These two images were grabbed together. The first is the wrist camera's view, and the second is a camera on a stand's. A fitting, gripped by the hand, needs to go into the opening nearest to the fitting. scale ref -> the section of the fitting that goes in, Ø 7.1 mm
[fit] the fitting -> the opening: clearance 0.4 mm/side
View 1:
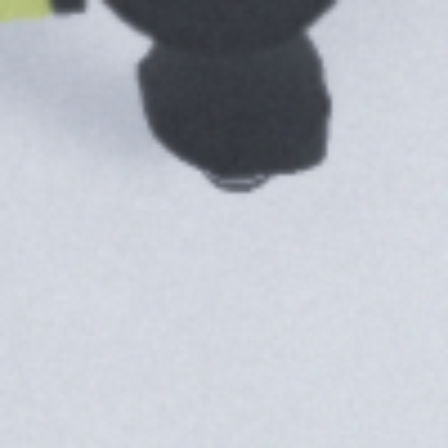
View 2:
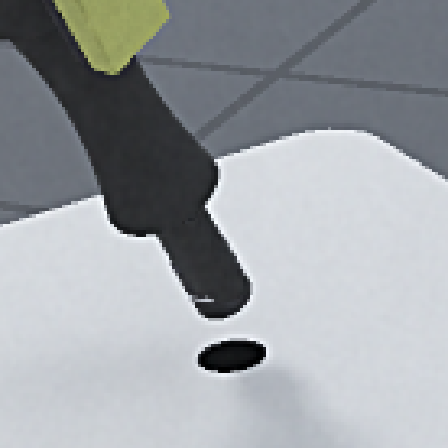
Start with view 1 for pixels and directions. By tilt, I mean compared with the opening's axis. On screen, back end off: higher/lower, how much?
Higher, 23°
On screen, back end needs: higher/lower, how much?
Lower, 23°
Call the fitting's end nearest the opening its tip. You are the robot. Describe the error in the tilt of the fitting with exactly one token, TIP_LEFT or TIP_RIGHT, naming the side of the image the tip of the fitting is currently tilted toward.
TIP_RIGHT
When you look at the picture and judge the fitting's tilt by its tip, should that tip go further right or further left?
The tip should go further left.
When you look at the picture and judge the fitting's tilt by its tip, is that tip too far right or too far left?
The tip is too far right.
